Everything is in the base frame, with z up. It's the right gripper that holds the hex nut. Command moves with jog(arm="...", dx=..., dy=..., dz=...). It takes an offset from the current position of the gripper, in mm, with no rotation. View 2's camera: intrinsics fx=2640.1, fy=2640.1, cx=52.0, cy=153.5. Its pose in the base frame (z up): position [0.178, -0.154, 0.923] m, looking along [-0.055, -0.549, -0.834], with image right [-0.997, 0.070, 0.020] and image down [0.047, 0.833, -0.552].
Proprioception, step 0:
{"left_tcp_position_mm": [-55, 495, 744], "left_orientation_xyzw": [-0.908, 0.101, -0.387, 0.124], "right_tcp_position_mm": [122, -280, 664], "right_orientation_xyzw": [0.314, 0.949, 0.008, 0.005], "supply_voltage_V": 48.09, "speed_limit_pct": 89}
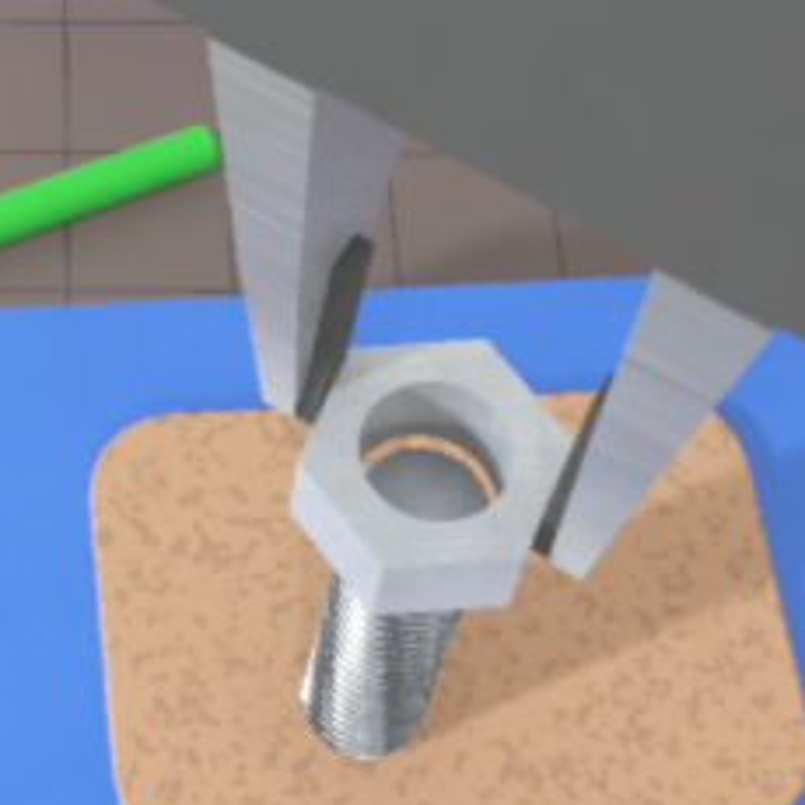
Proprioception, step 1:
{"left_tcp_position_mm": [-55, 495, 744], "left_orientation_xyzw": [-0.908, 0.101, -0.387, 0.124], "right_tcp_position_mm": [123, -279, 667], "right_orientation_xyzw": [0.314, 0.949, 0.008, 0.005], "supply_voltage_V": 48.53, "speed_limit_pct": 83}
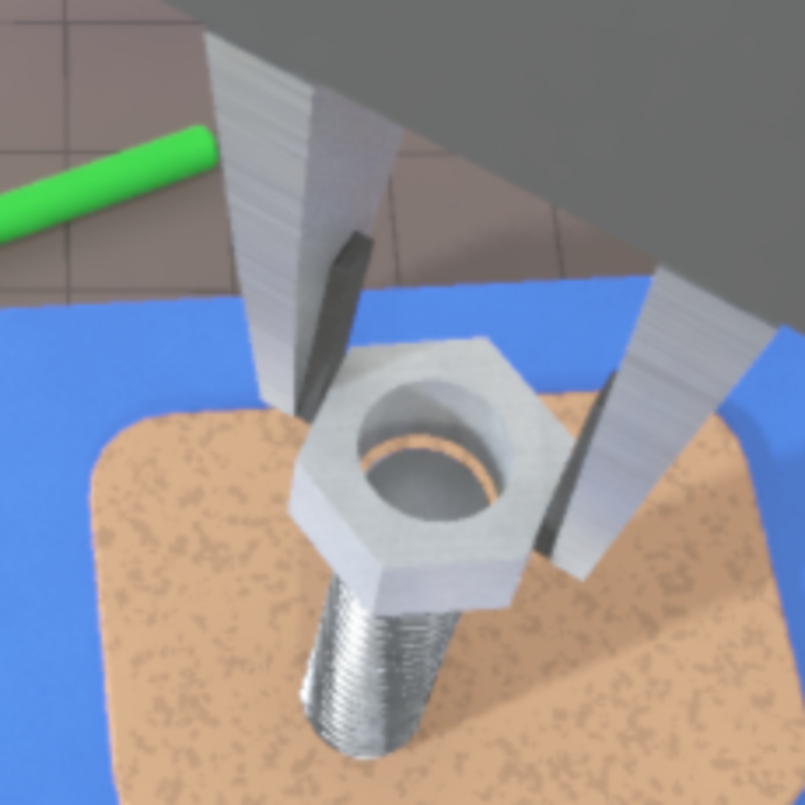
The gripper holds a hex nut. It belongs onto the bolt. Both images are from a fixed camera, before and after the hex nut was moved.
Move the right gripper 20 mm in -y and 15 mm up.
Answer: jog(arm="right", dx=0, dy=-20, dz=15)
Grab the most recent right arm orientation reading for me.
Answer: [0.314, 0.949, 0.008, 0.005]
